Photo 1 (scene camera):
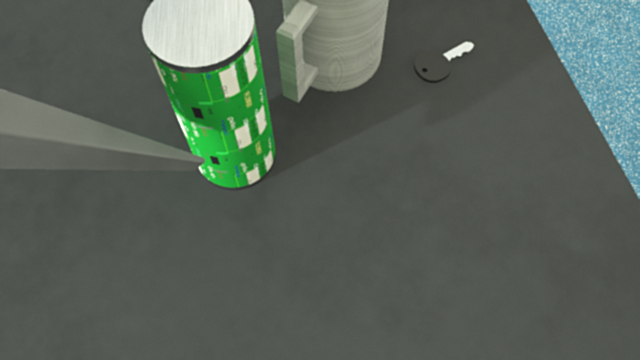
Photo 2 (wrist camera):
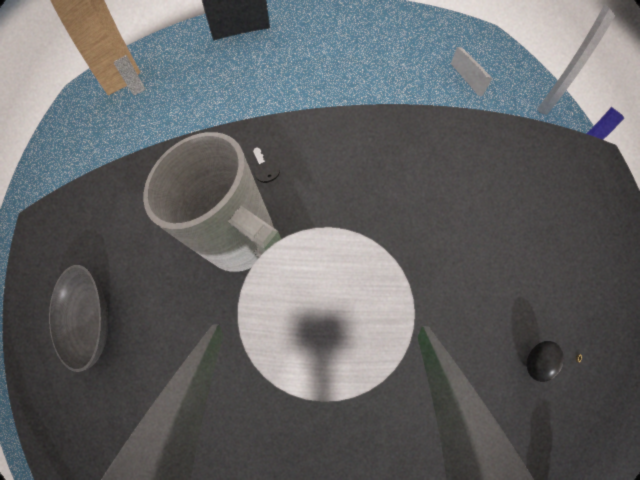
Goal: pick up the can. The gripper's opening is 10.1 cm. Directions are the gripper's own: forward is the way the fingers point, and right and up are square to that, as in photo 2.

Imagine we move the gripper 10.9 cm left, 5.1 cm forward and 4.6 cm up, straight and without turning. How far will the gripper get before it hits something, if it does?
About 2.7 cm

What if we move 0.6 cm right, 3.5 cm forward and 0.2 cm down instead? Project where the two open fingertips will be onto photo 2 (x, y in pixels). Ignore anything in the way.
(247, 289) and (411, 289)

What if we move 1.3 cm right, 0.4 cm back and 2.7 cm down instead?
(253, 366) and (428, 363)

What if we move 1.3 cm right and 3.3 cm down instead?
(256, 365) and (423, 362)
